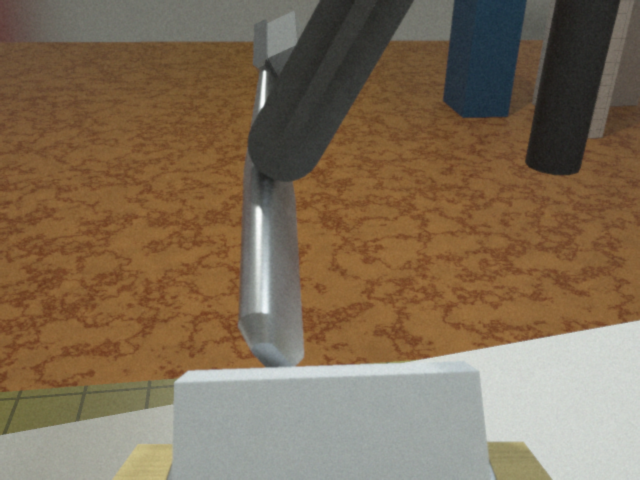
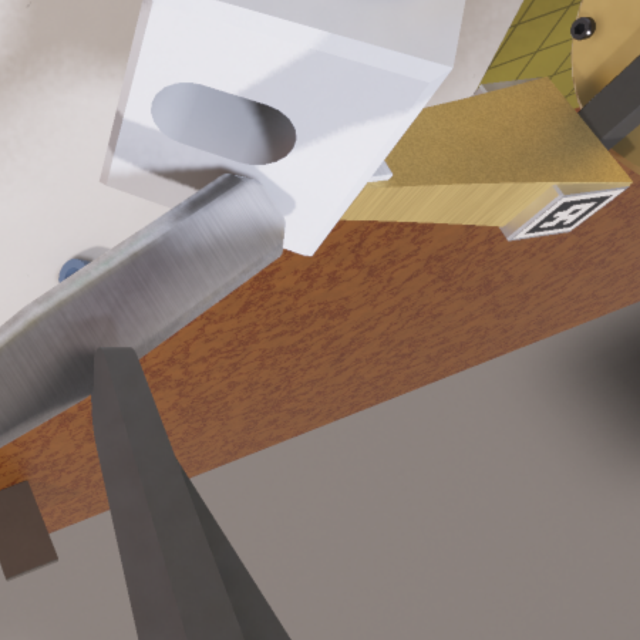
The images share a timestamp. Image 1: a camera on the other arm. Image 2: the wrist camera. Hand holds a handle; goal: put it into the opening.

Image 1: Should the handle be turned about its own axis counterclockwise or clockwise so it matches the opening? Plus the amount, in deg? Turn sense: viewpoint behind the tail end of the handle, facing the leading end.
Counterclockwise, 25°
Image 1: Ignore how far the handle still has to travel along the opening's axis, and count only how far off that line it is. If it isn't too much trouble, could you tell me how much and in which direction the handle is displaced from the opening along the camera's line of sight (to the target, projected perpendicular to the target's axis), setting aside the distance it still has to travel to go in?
12.3 mm toward the camera
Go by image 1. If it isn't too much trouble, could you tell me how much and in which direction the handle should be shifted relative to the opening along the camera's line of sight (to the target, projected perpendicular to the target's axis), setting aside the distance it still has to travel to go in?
12.3 mm away from the camera
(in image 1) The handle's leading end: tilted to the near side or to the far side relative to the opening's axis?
Near side
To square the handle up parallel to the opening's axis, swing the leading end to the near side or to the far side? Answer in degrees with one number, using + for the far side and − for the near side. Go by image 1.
29
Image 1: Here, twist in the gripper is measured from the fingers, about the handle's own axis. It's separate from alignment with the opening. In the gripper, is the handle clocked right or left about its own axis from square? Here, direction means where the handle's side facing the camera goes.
Left
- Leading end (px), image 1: (272, 359)
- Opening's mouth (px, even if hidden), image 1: (337, 377)
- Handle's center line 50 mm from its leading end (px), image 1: (270, 178)
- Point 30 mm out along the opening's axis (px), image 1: (330, 227)
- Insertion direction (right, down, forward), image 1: [0.04, 0.96, -0.28]
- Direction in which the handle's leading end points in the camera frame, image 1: [0.06, 0.69, -0.72]
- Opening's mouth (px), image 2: (221, 125)
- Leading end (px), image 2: (266, 205)
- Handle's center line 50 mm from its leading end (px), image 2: (37, 364)
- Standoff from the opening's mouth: 2.5 mm
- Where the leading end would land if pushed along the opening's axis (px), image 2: (269, 194)
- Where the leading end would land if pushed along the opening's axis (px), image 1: (272, 373)
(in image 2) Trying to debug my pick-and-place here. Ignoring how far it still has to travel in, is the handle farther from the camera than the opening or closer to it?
Farther
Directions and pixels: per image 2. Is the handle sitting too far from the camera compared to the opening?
Yes
